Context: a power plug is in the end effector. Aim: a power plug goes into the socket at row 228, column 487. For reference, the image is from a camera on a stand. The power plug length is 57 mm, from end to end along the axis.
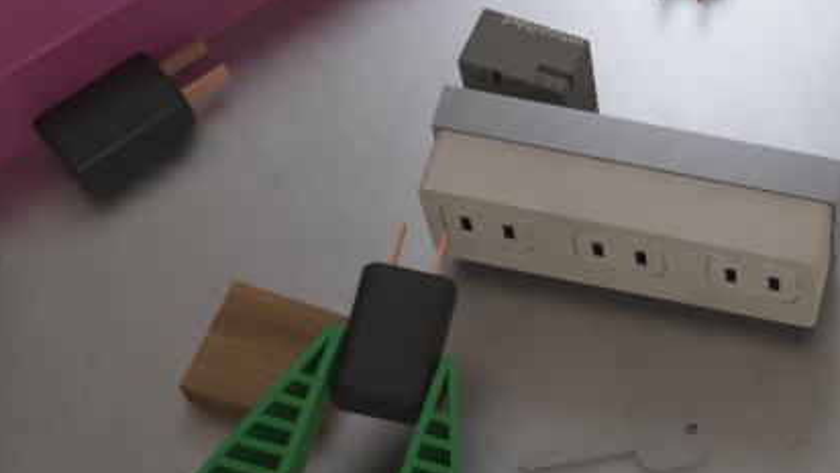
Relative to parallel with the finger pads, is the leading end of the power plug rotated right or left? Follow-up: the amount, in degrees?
left, 4°
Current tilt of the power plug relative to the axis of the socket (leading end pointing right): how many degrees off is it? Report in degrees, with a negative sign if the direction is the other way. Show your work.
Leading end at (425, 229)
50 mm back along its center line: (383, 385)
If it were straight, that would be at (373, 383)
The difference has a component of 9.6 px right
At about 3.69 px/mm, that's 9.6 / 3.69 = 2.6 mm
Its rear end leans asin(2.6 / 50) = 3° that way, so its leading end points left
=> -3
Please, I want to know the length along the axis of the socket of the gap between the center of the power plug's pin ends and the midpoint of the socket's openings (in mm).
6.9 mm
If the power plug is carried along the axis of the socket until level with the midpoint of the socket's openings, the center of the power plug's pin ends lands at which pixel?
(431, 208)
